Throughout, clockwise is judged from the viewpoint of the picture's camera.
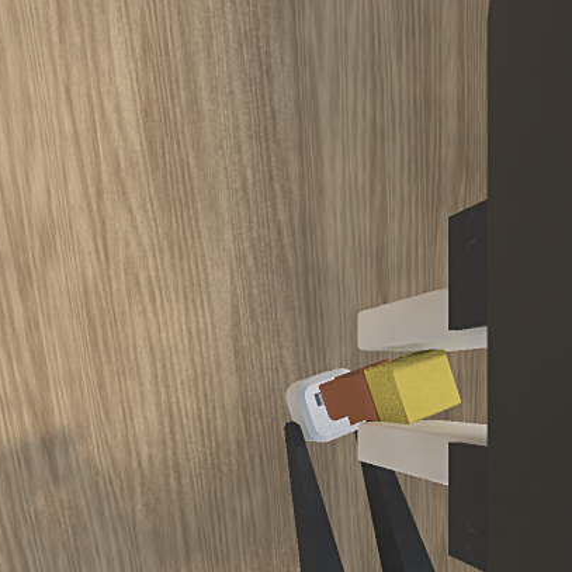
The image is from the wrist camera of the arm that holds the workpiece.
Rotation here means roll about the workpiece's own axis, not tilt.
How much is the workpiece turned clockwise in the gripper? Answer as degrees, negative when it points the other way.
-19

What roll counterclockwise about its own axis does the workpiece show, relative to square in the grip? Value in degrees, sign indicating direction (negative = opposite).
19
